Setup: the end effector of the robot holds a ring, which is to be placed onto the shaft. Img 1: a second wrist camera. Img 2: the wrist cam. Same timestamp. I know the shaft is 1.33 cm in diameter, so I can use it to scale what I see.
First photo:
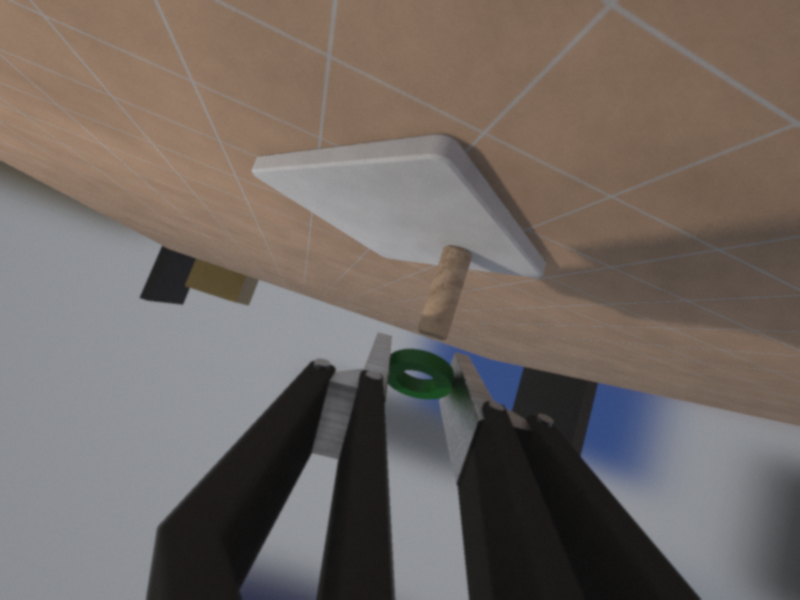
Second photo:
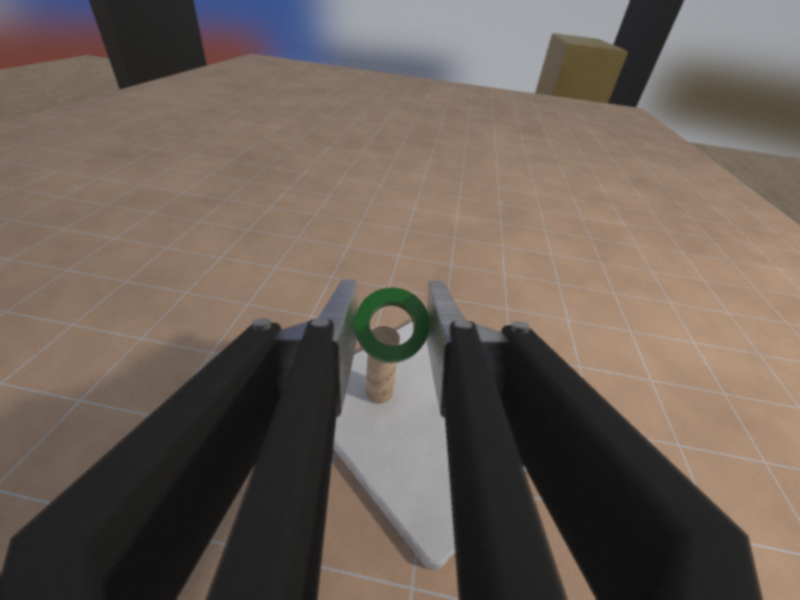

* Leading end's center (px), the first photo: [420, 368]
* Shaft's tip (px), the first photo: [431, 336]
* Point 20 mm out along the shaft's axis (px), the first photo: [417, 382]
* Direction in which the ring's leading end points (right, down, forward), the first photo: [0.23, -0.73, 0.65]
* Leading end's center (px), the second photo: [391, 326]
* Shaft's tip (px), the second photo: [384, 335]
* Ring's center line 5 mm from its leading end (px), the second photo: [392, 323]
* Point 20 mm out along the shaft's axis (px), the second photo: [387, 298]
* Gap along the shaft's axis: 13.8 mm
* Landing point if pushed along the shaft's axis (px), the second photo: [388, 351]
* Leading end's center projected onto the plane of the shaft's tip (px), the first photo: [430, 334]

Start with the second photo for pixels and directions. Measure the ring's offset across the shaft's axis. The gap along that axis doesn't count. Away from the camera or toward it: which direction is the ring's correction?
Away from the camera.

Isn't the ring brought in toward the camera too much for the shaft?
Yes

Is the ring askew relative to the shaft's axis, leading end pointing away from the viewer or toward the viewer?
Away

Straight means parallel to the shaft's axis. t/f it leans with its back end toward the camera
true

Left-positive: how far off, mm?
-2.4 mm

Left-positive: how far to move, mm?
2.4 mm

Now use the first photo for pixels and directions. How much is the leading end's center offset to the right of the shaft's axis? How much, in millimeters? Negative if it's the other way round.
-0.6
